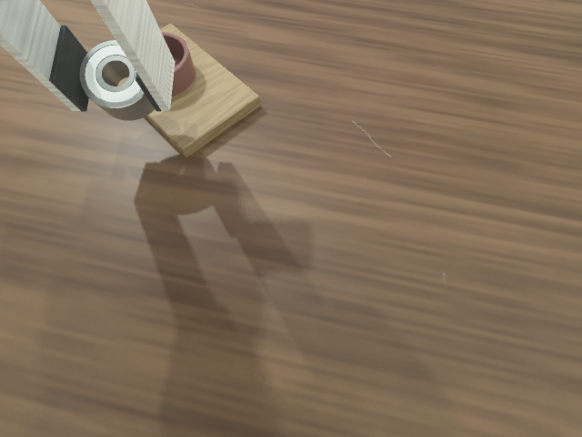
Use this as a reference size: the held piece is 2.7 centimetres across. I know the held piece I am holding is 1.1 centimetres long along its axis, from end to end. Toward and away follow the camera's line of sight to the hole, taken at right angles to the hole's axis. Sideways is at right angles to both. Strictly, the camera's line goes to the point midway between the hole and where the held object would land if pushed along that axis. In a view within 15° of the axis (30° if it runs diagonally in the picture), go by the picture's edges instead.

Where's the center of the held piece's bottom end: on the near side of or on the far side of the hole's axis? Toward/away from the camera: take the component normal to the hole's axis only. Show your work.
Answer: Lower end at (129, 88), hole at (154, 53)
Gap along the axis ≈ 9.2 mm
Pushed straight in, it lands at (139, 105)
Its miss has a component of 44.1 px to the near side
Scale that way ≈ 1.58 px/mm
Offset = 44.1 / 1.58 = 27.9 mm
=> near side

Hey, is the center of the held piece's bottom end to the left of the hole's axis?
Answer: yes

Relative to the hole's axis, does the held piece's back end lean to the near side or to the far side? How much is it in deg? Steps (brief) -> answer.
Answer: If it were straight, the held piece would be seen about 52° from end-on
It's seen about 35° from end-on
Its back end leans 52 - 35 = 17° to the near side, so its lower end points to the far side
=> near side, 17°

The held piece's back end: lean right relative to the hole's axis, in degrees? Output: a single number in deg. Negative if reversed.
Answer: -7
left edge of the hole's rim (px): (126, 63)
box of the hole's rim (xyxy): [125, 34, 183, 74]
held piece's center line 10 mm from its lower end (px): (117, 75)
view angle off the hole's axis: 55°
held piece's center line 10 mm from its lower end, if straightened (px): (117, 68)
